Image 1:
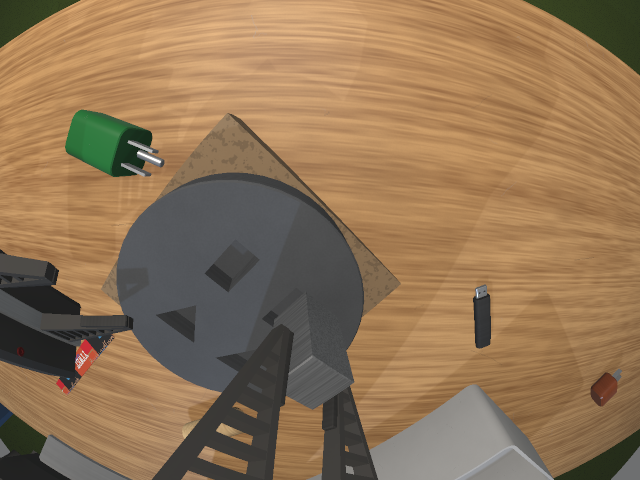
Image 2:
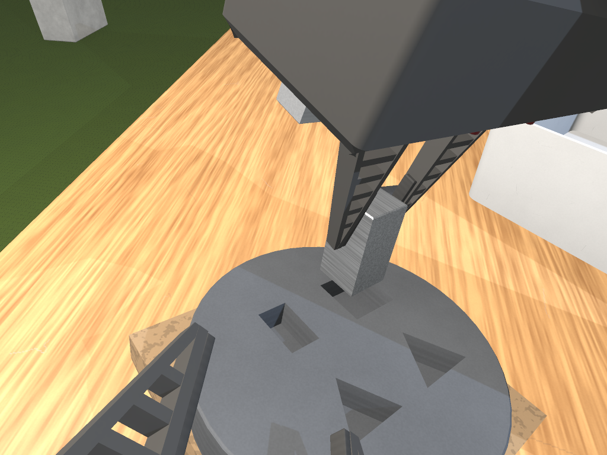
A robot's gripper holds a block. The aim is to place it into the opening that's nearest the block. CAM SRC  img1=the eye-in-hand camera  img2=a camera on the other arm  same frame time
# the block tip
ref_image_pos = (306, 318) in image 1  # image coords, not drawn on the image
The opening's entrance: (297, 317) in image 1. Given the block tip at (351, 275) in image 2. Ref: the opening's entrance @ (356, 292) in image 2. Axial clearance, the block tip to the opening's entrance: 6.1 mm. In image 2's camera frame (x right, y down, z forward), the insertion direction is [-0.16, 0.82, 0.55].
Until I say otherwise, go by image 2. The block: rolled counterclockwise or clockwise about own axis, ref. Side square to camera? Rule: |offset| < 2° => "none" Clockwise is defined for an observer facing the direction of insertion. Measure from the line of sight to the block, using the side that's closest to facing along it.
Clockwise
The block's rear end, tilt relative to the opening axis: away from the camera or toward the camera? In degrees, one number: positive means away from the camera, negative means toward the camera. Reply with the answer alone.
-2
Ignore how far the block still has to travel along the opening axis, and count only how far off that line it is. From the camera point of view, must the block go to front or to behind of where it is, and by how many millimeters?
To front, 3.0 mm
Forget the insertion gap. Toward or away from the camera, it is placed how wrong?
Too far away from the camera
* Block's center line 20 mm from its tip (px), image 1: (308, 347)
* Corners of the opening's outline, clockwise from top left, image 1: (261, 318), (296, 287), (332, 315), (298, 344)
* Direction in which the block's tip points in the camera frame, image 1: [-0.11, -0.35, 0.93]
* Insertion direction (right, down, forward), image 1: [-0.14, -0.37, 0.92]
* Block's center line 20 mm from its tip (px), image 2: (360, 240)
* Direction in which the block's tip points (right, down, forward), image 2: [-0.13, 0.81, 0.58]
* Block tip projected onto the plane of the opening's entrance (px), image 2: (348, 285)
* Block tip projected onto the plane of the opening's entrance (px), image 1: (305, 310)
